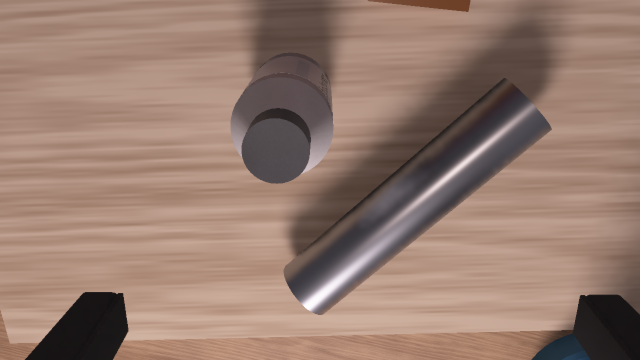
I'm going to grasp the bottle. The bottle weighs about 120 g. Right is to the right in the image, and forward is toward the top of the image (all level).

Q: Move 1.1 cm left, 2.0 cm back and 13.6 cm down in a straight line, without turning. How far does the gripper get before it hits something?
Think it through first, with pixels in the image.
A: Path of the gripper's tip: (350, 312) to (313, 182)
Height above the table: 22.1 cm to 8.5 cm
Nothing is in the way.
Answer: All the way
